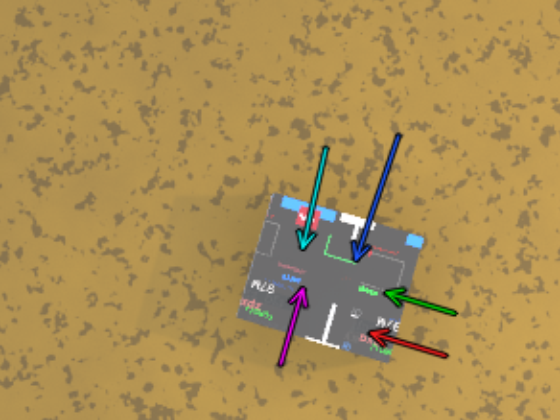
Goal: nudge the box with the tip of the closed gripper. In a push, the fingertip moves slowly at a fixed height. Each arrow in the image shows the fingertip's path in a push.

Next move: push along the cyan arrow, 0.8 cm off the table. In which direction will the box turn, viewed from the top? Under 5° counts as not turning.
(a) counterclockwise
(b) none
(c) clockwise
a
